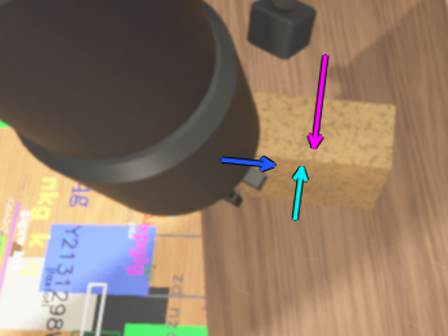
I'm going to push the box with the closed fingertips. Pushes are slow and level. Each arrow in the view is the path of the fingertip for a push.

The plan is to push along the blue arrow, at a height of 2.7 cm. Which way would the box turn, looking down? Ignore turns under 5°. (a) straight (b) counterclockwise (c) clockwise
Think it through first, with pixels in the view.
The push goes from [222, 159] to [272, 164].
In the view, it goes mostly right.
The center of mass is at [311, 158]. Projected to the push's height, it's at [312, 169].
The push's line passes through the center of mass.
Pushing right, through the center of mass, slides it with almost no turn.
Answer: a
